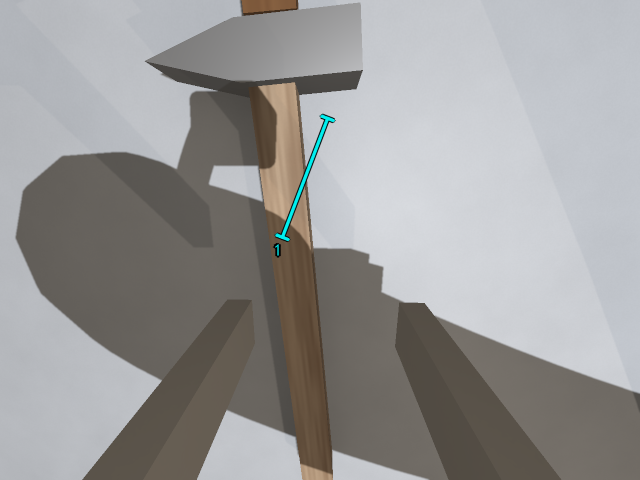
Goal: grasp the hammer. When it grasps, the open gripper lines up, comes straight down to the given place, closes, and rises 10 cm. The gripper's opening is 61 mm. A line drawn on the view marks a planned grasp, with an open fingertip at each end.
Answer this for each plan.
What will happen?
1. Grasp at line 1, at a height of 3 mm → A finger hits the hammer on the way in.
